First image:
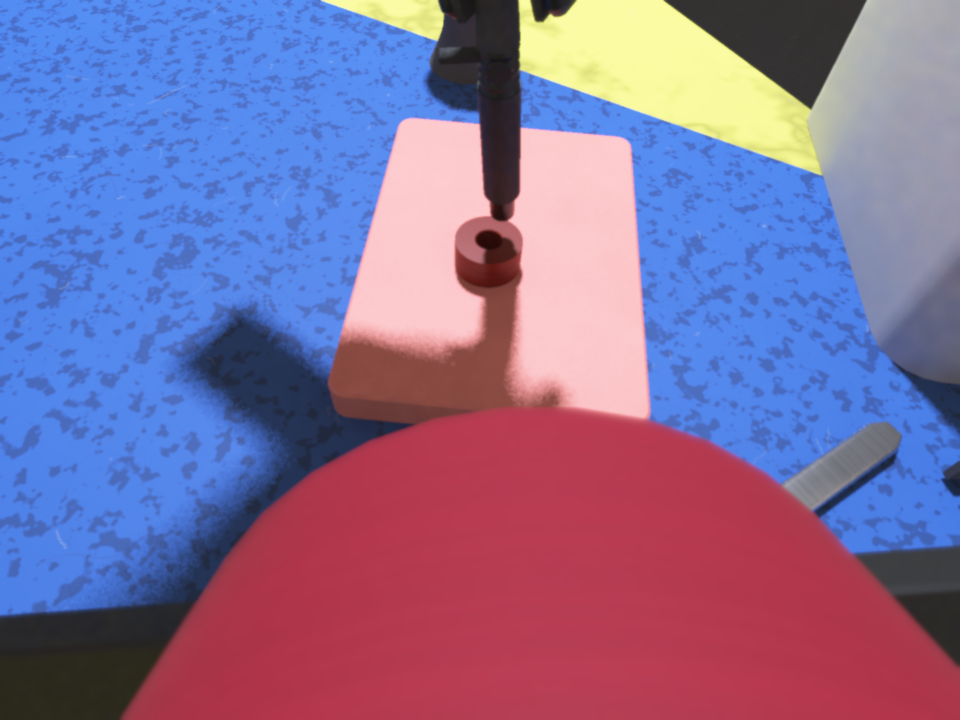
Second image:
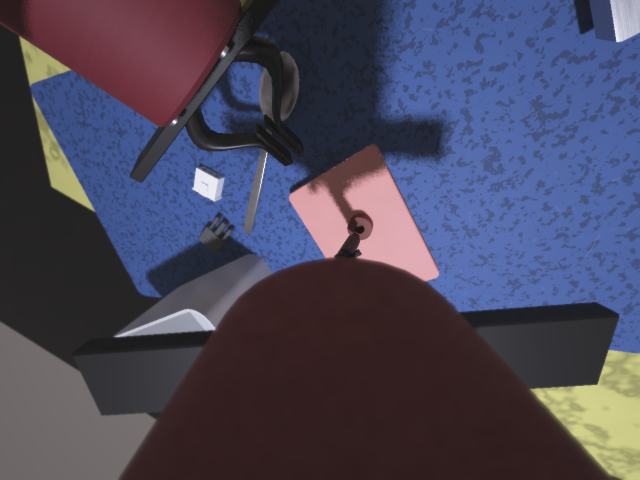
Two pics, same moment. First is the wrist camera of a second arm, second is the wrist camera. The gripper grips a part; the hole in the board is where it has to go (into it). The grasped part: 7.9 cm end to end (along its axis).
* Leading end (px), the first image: [502, 212]
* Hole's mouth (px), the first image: [489, 239]
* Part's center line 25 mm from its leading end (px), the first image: [500, 131]
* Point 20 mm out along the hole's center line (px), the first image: [493, 174]
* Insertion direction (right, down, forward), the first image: [-0.04, 0.58, 0.81]
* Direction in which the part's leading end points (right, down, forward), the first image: [0.05, 0.48, 0.87]
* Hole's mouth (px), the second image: [359, 229]
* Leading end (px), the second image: [355, 237]
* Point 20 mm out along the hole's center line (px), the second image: [354, 241]
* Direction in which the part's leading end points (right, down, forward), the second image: [0.29, -0.30, 0.91]
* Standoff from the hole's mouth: 7.6 mm
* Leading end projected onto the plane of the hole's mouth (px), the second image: [357, 232]
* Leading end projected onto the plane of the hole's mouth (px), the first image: [500, 235]
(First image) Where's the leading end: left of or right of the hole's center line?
Right
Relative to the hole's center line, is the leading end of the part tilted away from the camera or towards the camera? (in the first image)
Away
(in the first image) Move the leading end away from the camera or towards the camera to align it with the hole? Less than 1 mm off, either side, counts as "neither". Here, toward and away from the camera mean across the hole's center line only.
Towards
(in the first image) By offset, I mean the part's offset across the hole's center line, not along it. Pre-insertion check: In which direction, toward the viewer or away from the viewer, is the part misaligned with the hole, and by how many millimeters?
Away from the viewer, 1.7 mm
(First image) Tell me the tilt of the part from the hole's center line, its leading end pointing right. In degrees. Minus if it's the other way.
+5
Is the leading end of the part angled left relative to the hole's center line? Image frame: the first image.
No
